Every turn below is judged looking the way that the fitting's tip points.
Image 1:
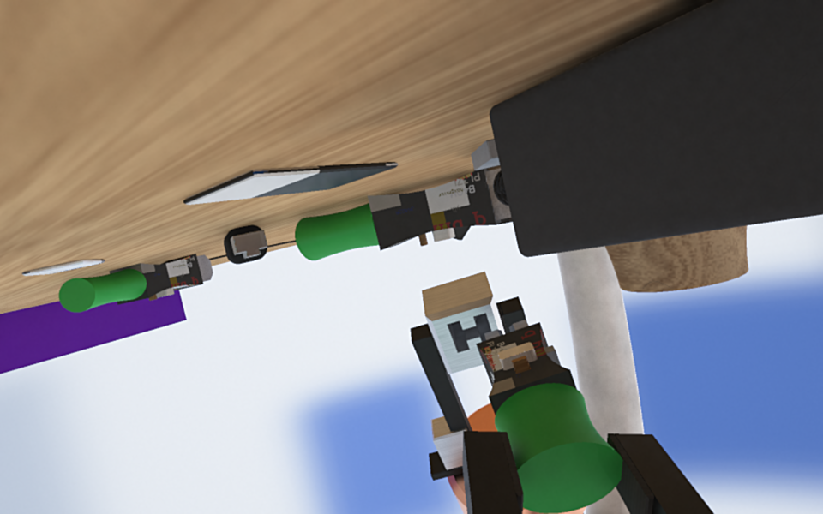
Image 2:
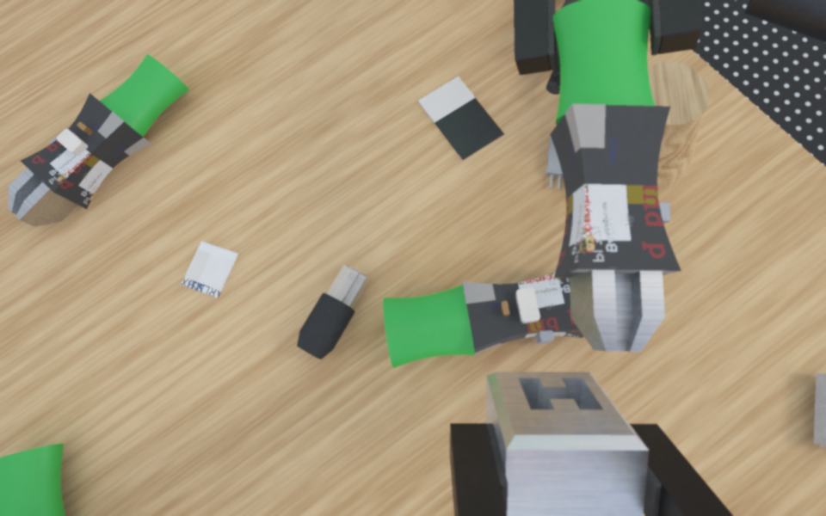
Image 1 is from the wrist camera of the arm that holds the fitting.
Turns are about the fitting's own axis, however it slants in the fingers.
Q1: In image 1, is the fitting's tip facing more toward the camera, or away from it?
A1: away

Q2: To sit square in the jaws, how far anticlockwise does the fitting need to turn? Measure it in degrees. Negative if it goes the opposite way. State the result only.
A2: -20.7
